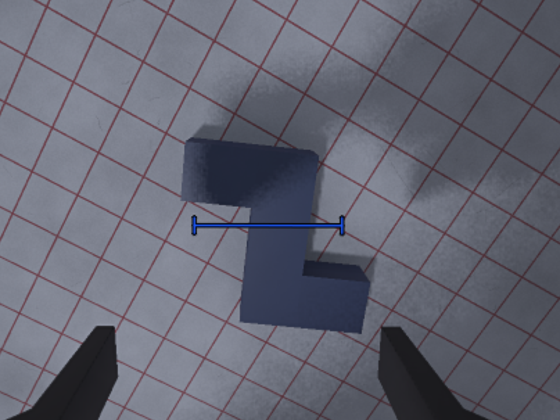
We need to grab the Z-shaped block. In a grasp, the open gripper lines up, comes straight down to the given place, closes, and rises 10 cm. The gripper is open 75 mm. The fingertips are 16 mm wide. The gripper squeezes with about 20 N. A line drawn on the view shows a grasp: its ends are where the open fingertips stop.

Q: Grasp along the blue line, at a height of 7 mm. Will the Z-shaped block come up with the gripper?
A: Yes
